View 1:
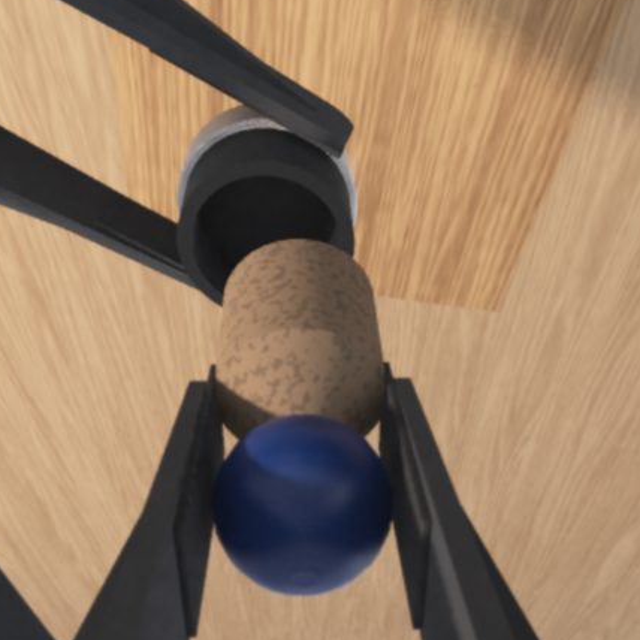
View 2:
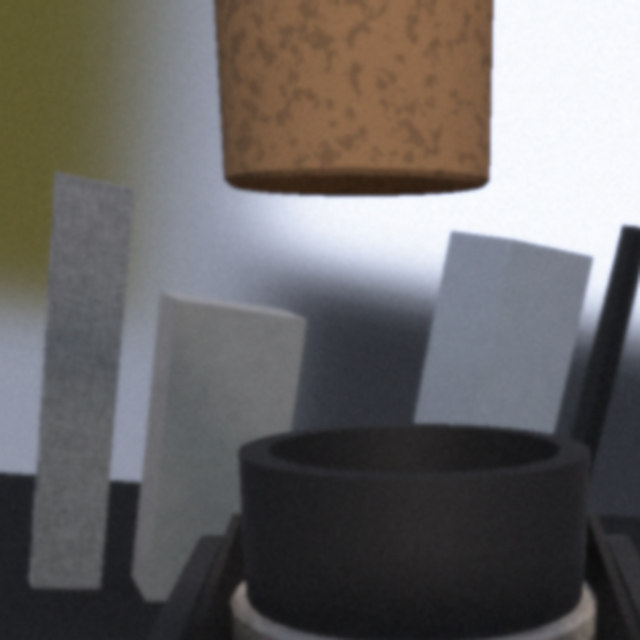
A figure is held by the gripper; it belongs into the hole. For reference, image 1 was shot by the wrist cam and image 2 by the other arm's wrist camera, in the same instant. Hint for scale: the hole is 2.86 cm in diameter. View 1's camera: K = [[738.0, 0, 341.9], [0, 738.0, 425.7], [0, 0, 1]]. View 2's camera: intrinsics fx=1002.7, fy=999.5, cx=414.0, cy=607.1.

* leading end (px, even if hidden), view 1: [299, 304]
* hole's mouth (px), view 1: [266, 246]
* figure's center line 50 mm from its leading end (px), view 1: [304, 548]
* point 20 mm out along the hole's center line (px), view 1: [264, 306]
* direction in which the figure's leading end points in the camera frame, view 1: [-0.05, -0.69, 0.72]
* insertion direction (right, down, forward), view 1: [-0.05, -0.69, 0.72]
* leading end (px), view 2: [358, 187]
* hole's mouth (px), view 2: [414, 446]
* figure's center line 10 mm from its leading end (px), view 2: [356, 69]
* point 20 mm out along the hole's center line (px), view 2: [413, 229]
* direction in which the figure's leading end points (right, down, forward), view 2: [0.00, 0.95, 0.31]
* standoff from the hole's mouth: 23.9 mm
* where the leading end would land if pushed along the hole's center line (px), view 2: [362, 440]
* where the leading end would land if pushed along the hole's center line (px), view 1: [298, 232]
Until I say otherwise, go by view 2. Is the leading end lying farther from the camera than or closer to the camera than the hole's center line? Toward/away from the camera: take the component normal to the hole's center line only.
farther
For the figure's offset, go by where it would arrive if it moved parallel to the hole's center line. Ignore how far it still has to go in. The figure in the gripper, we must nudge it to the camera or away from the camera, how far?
To the camera, 4.4 mm.
